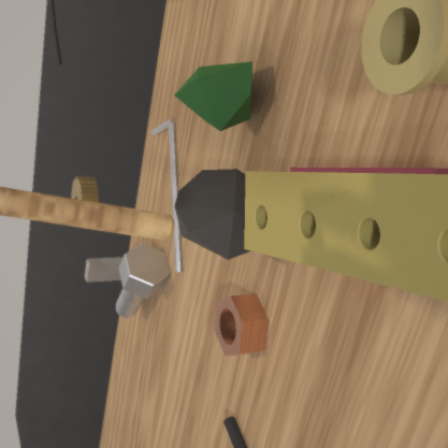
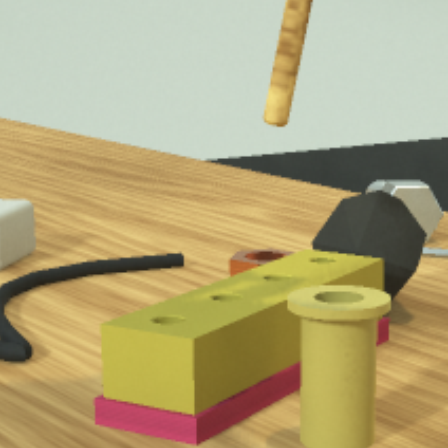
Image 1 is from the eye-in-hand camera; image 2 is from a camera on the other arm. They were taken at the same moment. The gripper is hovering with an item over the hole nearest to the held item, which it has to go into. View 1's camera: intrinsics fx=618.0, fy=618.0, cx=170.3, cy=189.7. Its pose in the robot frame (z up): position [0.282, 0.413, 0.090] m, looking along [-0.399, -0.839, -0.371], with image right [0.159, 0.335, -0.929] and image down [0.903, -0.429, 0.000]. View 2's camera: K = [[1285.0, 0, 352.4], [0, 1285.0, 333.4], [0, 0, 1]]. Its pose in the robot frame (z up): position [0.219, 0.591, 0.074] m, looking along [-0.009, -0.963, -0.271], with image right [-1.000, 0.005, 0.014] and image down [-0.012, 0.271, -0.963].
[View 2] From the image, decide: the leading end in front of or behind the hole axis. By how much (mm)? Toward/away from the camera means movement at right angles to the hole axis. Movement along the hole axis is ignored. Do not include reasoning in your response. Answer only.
1.2 mm in front
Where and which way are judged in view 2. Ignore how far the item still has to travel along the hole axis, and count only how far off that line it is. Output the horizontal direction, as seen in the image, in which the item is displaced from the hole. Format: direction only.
left
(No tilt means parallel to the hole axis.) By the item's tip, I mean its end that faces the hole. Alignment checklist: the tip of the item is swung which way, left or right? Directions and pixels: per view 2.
left
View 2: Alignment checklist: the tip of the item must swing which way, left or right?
right
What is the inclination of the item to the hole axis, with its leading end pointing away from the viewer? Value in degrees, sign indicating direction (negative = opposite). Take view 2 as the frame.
-1
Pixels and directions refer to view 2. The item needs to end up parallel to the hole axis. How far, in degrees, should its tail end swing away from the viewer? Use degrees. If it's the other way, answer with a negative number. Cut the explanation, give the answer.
-1
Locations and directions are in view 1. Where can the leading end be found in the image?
(171, 228)
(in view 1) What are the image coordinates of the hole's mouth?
(307, 224)
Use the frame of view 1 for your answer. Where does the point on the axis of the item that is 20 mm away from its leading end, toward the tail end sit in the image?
(81, 213)
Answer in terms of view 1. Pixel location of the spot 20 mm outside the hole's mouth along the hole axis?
(233, 226)
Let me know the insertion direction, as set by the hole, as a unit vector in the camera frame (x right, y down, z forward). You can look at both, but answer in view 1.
[0.93, 0.00, 0.37]
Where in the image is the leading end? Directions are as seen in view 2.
(274, 125)
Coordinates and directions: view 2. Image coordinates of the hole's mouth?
(277, 277)
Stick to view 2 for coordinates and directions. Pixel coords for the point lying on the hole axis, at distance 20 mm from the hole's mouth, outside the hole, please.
(277, 193)
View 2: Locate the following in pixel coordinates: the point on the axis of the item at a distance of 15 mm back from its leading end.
(287, 59)
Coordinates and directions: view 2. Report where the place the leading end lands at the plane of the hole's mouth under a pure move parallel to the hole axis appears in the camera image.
(274, 278)
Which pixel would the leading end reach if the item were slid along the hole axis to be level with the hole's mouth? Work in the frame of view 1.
(310, 224)
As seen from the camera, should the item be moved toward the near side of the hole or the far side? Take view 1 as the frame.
far
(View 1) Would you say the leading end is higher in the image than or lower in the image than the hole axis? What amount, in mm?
0.1 mm lower
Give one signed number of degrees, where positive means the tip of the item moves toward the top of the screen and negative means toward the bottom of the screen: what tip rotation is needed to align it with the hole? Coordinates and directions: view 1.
10
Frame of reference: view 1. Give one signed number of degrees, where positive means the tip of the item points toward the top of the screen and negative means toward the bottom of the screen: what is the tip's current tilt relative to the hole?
-10
